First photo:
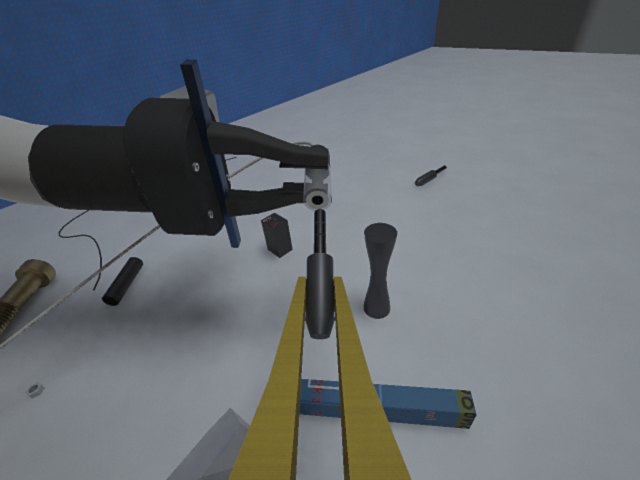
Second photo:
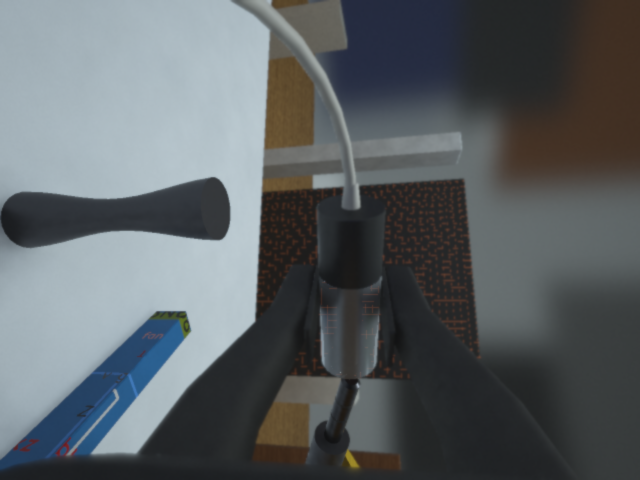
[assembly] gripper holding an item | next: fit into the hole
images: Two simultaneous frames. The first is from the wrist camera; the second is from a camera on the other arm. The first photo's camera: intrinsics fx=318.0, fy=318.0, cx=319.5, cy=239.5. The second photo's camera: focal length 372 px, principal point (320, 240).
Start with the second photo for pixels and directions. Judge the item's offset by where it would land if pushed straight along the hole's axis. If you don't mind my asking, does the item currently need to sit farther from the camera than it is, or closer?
closer

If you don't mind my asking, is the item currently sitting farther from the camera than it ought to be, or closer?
farther

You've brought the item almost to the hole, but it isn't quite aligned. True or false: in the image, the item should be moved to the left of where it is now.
True

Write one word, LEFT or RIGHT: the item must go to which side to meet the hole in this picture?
LEFT

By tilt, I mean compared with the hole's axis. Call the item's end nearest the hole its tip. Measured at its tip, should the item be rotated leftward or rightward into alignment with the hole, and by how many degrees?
Leftward, 12°
